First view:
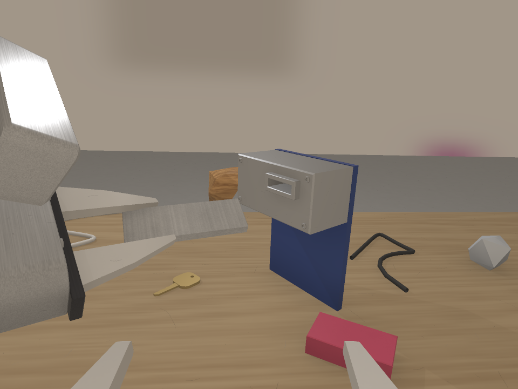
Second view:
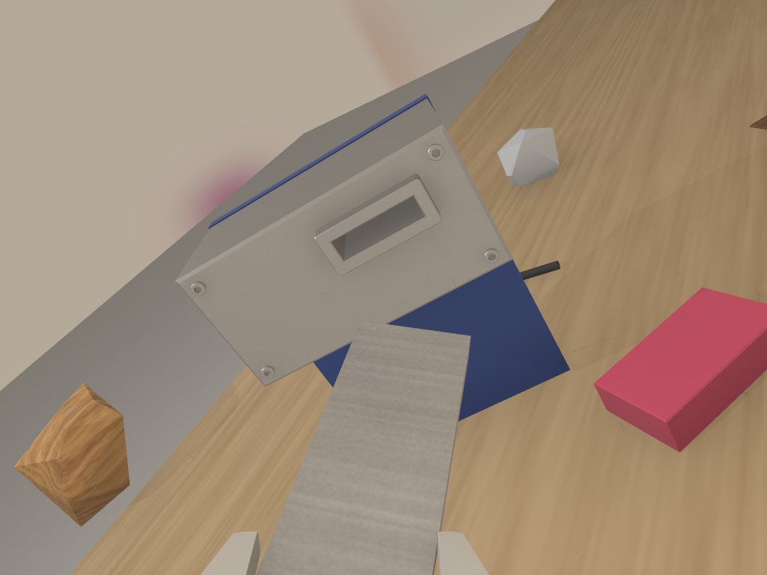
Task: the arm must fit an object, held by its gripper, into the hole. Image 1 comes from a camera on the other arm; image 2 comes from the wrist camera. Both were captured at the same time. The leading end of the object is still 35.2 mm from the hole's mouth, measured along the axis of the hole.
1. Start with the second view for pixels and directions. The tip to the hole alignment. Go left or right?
left
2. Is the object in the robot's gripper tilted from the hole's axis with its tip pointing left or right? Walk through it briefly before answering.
Tip at [414, 338]
50 mm back along its center line: [362, 522]
If it were straight, that would be at [438, 497]
The difference has a component of 78.6 px left
At about 5.8 px/mm, that's 78.6 / 5.8 = 13.6 mm
Its rear end leans asin(13.6 / 50) = 16° that way, so its tip points right
Answer: right
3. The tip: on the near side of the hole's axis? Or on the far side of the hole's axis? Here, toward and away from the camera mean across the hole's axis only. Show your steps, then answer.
The second view: tip at [414, 338], hole at [377, 229]
The first view: tip at [242, 214], hole at [278, 186]
Let g be the gap along the axis, d the offset away from the second view's camera, and s the offset to the right in the second view
s ≈ 6.7 mm
In the second view it looks 27.0 mm out along the axis: 0.36 g + 0.93 d - 0.05 s = 27.0
In the first view it looks 30.5 mm out along the axis: 0.75 g + 0.46 d - 0.47 s = 30.5
Solving: g = 35.2 mm, d = 15.8 mm
Answer: far side
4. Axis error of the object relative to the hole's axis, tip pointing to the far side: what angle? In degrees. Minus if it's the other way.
-8
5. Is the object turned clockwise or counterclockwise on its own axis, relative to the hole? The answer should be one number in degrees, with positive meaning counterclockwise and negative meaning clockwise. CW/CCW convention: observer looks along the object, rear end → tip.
-30
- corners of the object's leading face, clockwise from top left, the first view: [238, 198], [248, 226], [246, 232], [236, 204]
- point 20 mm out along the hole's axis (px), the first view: [259, 189]
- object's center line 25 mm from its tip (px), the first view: [209, 218]
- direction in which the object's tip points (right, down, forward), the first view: [0.93, -0.09, 0.35]
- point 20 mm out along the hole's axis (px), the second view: [379, 258]
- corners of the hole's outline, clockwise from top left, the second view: [330, 242], [413, 196], [425, 217], [343, 261]
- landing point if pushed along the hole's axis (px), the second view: [405, 275]
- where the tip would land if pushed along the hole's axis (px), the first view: [277, 206]
